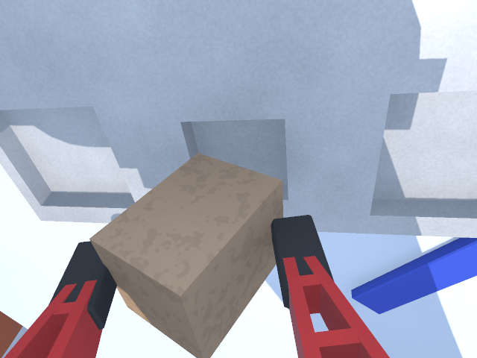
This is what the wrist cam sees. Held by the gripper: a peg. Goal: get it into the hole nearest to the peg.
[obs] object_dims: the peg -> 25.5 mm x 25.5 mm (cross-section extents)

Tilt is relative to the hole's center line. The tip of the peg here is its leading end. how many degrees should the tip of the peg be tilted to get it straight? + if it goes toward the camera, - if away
-7°
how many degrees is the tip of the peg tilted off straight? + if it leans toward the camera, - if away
+7°
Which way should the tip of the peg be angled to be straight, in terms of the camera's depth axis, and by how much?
Away from the camera, 7°
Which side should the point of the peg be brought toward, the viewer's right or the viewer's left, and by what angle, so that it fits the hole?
The viewer's left, 24°
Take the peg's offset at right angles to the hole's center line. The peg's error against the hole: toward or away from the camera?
Away
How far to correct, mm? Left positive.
4 mm
